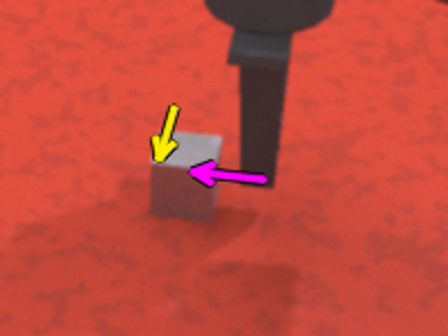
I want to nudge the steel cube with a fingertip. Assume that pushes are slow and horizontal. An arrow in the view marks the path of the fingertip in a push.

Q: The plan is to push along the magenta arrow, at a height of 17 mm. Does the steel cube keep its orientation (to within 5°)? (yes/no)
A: yes

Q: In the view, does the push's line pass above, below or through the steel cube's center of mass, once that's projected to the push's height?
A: Through it

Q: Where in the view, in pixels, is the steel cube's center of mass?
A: (185, 175)

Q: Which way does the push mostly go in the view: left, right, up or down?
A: left
